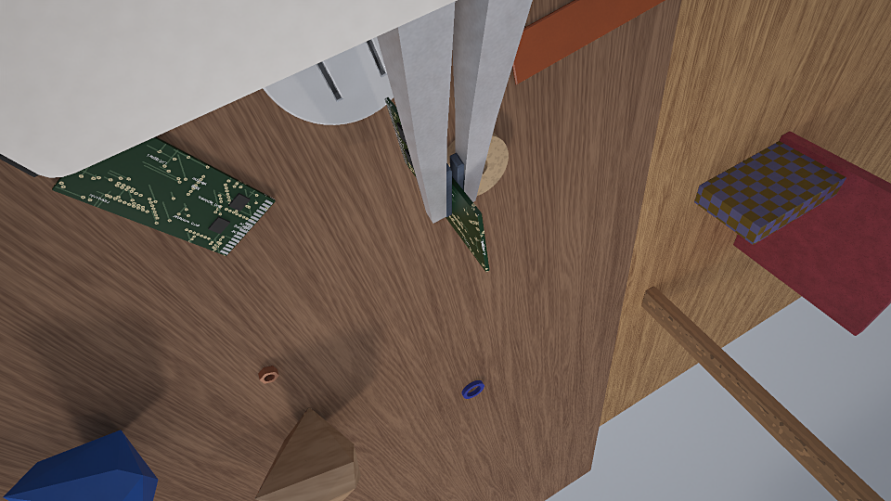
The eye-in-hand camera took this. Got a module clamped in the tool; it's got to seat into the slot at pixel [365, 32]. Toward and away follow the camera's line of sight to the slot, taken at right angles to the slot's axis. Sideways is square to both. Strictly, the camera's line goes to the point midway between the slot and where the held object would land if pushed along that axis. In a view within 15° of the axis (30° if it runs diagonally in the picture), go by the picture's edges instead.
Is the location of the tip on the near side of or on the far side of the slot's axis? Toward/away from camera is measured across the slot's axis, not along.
far side

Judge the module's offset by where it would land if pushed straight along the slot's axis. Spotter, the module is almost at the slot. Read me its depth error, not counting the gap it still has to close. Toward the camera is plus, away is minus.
-32 mm

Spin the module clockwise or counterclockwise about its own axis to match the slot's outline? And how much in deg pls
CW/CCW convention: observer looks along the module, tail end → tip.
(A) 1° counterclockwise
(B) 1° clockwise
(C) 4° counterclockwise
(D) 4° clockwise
C

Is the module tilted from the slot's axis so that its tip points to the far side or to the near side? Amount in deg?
near side, 8°

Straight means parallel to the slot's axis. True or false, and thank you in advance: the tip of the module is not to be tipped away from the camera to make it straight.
False
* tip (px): (397, 132)
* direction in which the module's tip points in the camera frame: [-0.50, -0.70, 0.52]
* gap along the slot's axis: 12 mm
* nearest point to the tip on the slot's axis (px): (378, 44)
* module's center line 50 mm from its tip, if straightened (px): (453, 201)
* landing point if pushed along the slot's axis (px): (385, 118)
